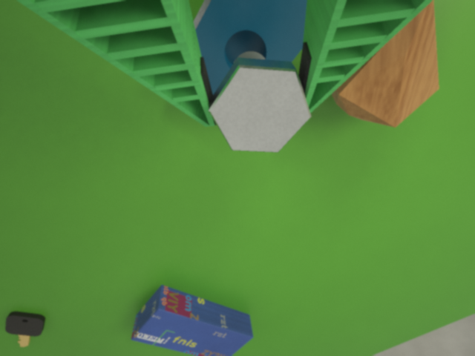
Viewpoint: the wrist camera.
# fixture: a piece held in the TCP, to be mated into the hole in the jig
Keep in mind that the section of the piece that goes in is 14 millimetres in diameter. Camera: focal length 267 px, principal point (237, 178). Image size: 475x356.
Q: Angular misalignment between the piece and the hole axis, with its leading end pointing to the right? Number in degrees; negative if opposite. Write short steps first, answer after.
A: Leading end at (250, 71)
30 mm back along its center line: (258, 103)
If it were straight, that would be at (254, 105)
The difference has a component of 4.0 px to the right
At about 3.4 px/mm, that's 4.0 / 3.4 = 1.2 mm
Its rear end leans asin(1.2 / 30) = 2° that way, so its leading end points to the left
=> -2
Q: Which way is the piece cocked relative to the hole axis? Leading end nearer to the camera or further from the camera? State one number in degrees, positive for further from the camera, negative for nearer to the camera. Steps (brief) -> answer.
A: If it were straight, the piece would be seen about 18° from end-on
It's seen about 18° from end-on
Its rear end leans 18 - 18 = 0°
=> 0
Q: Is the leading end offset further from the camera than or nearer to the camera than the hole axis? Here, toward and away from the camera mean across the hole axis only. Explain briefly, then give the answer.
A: Leading end at (250, 71), hole at (245, 53)
Gap along the axis ≈ 17.0 mm
Pushed straight in, it lands at (248, 57)
Its miss has a component of 4.3 px further from the camera
Scale that way ≈ 2.46 px/mm
Offset = 4.3 / 2.46 = 1.7 mm
=> further
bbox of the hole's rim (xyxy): [224, 30, 266, 75]
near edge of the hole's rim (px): (242, 30)
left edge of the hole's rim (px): (224, 57)
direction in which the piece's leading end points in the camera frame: [-0.04, -0.63, 0.77]
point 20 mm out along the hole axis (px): (247, 69)
